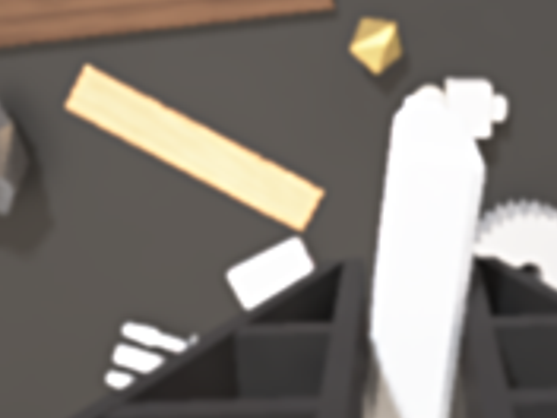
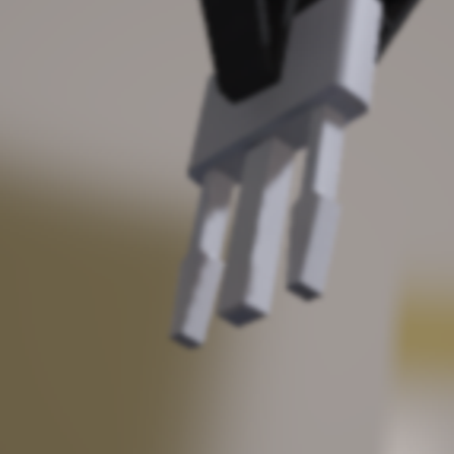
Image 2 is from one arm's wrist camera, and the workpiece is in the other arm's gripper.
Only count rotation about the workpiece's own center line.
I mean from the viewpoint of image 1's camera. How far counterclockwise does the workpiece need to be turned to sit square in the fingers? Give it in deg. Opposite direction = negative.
9
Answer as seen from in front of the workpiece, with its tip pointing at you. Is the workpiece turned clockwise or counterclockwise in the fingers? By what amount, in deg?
9 degrees counterclockwise
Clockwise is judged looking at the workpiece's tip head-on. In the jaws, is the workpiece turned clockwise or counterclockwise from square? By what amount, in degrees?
9 degrees counterclockwise
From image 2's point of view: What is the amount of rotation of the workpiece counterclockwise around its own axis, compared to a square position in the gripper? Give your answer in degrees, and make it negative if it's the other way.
9
